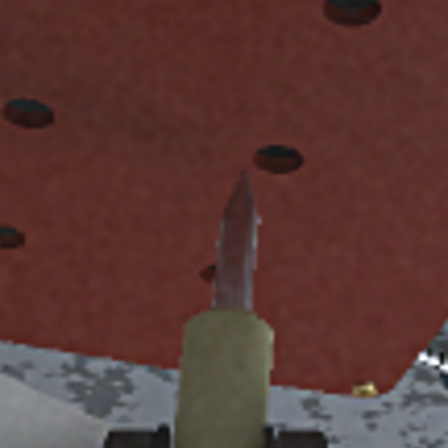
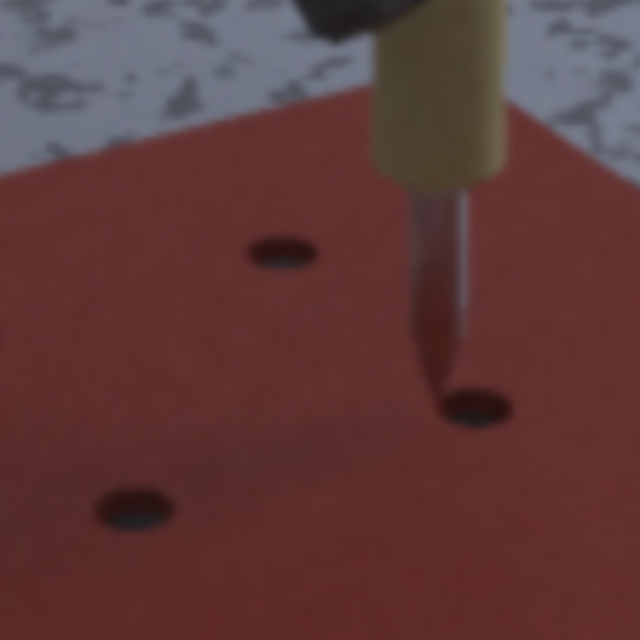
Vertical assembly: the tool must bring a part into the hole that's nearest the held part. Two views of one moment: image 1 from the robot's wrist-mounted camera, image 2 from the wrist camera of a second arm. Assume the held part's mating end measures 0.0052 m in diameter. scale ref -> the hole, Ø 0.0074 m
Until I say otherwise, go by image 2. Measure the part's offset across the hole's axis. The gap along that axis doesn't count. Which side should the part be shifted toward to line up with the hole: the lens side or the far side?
the far side
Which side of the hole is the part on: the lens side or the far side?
the lens side
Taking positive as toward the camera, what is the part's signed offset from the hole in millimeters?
+3.0 mm
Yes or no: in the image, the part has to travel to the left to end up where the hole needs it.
No
